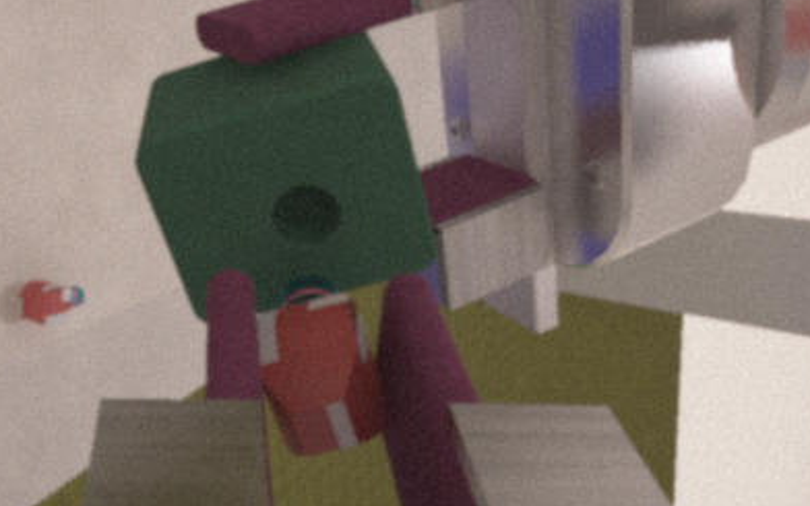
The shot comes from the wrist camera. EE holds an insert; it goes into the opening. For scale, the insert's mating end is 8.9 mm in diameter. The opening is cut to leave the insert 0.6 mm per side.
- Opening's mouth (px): (305, 216)
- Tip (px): (309, 298)
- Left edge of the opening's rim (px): (272, 222)
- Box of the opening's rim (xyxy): [271, 186, 339, 246]
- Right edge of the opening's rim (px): (339, 210)
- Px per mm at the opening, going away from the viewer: 5.9
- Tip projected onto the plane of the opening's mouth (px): (308, 289)
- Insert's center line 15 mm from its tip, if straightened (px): (320, 359)
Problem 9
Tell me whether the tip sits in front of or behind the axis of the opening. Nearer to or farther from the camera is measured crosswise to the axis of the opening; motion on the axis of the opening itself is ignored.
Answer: Behind
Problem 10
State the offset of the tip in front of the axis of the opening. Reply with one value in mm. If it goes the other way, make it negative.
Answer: -12.7
